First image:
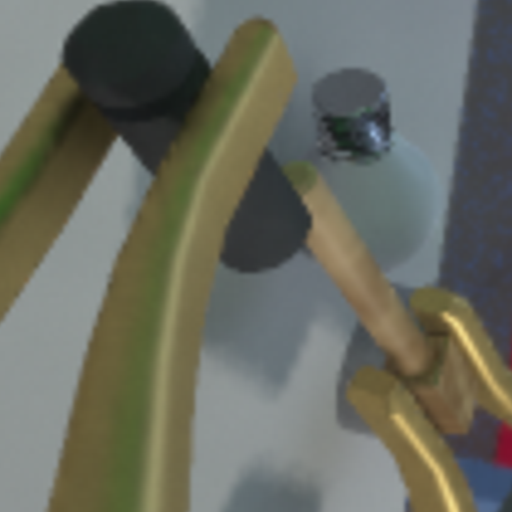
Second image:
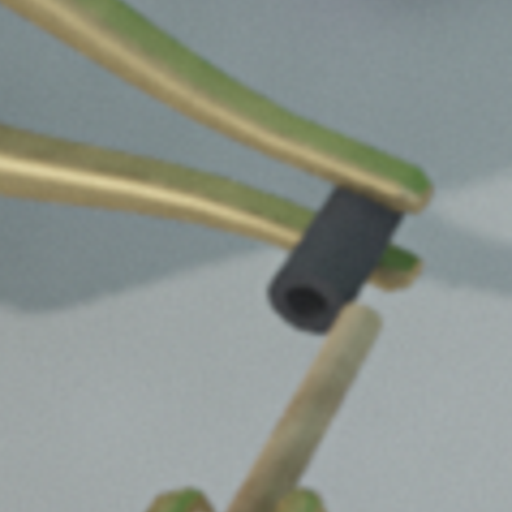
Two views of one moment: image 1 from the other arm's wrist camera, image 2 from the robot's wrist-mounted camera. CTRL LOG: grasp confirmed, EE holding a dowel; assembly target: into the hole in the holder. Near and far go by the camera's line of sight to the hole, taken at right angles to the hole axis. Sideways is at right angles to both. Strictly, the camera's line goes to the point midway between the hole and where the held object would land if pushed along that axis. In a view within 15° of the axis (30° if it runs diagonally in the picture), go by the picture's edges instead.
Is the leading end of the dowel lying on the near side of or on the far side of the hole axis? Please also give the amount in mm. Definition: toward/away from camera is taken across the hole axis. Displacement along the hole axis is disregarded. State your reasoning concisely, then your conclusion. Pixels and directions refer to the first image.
The first image: tip at (290, 176), hole at (263, 232)
The second image: tip at (364, 316), hole at (306, 303)
Let g be the gap along the axis, d the offset away from the first image's camera, and s the offset to the right in the first image
s ≈ 4.6 mm
In the first image it looks -3.0 mm out along the axis: 0.64 g - 0.77 d + 0.02 s = -3.0
In the second image it looks -2.0 mm out along the axis: 0.65 g + 0.28 d - 0.71 s = -2.0
Solving: g = 0.2 mm, d = 4.1 mm
So: 4.1 mm to the far side
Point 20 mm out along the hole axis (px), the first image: (340, 336)
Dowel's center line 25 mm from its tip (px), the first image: (378, 306)
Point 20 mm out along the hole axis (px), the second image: (237, 413)
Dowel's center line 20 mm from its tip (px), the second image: (302, 427)
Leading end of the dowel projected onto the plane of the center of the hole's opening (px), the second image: (364, 316)
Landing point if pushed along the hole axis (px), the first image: (290, 175)
